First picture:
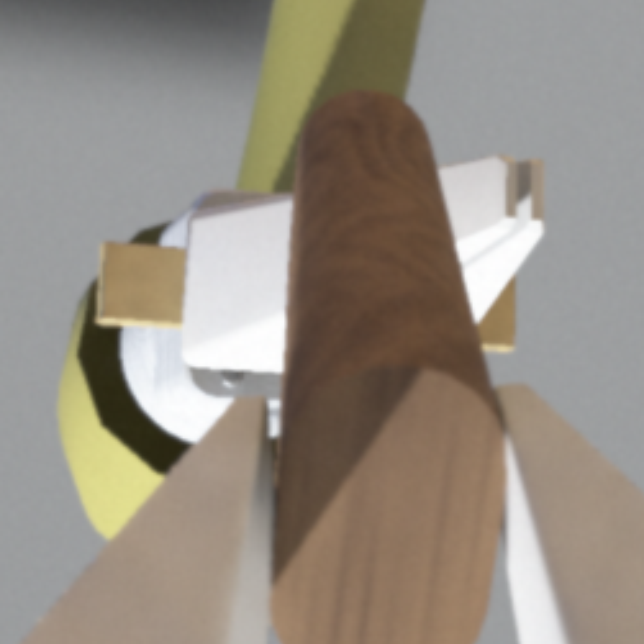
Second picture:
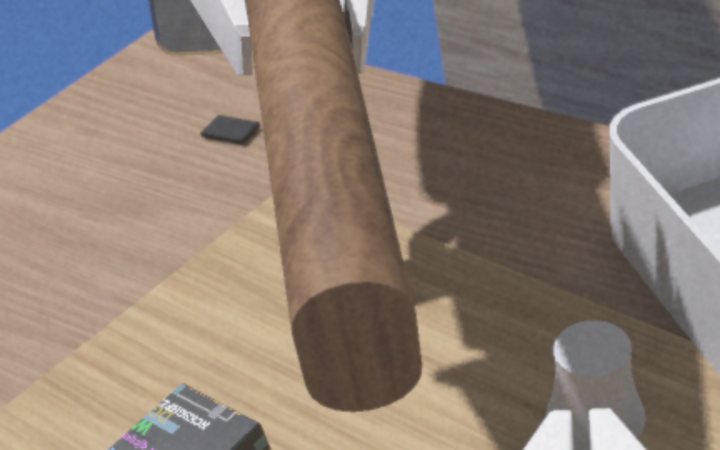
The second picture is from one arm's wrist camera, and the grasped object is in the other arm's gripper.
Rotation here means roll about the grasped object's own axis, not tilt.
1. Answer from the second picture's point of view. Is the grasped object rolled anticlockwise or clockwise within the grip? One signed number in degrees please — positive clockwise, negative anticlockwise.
-9
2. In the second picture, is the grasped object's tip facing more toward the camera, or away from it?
Toward
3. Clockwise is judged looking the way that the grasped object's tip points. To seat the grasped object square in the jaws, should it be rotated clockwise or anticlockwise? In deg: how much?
9° anticlockwise
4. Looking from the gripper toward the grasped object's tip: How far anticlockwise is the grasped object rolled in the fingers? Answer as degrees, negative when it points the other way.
-9
